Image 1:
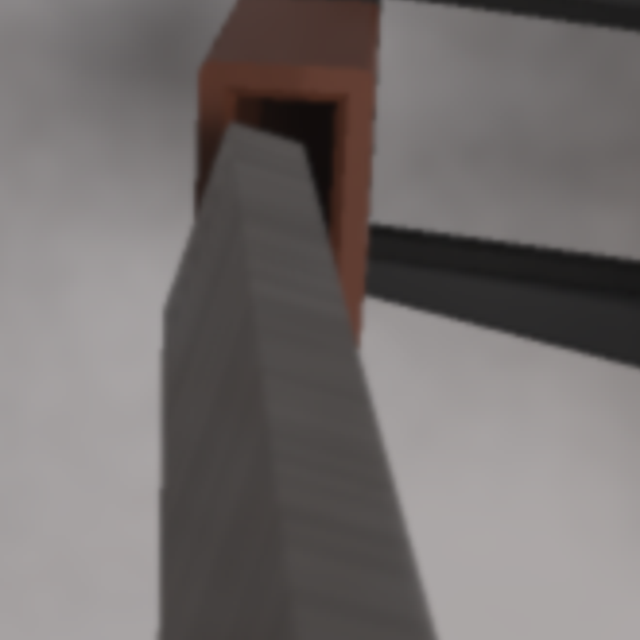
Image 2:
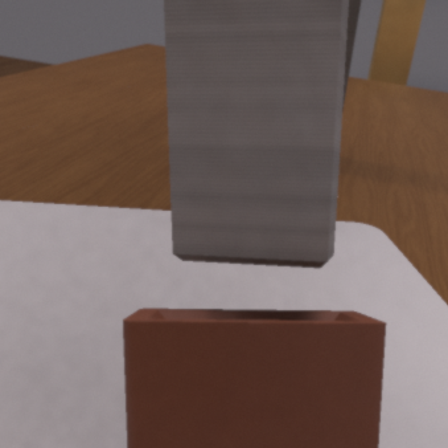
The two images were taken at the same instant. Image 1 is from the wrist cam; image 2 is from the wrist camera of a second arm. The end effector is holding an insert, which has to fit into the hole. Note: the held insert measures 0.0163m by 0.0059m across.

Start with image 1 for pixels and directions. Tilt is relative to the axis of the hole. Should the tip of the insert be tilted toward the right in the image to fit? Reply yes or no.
yes

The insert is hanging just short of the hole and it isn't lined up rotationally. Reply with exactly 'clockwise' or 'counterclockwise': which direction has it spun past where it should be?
clockwise

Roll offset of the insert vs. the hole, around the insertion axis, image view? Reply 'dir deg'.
cw 17

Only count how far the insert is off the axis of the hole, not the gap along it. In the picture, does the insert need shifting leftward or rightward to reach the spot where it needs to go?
It needs shifting rightward.

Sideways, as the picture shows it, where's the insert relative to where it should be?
Too far left

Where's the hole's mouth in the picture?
(280, 211)

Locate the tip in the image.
(231, 225)

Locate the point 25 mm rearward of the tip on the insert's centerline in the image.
(244, 349)

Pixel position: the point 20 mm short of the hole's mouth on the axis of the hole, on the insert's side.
(260, 296)

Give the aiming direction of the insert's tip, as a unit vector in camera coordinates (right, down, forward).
[-0.11, -0.22, 0.97]

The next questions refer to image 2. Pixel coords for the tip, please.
(254, 261)

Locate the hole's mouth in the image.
(253, 315)

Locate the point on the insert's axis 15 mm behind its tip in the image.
(256, 107)

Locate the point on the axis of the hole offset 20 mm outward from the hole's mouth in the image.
(255, 105)

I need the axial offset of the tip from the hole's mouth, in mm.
5.4

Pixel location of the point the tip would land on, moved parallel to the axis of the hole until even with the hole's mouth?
(254, 312)

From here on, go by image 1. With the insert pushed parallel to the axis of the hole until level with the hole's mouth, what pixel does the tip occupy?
(238, 205)

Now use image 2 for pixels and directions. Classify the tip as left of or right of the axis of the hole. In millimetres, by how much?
0.1 mm right
